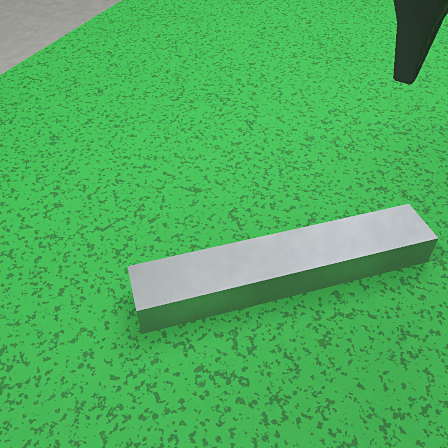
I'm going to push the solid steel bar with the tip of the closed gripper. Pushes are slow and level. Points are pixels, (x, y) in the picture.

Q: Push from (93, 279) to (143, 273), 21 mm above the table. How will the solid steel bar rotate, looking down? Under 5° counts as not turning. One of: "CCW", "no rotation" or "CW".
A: no rotation
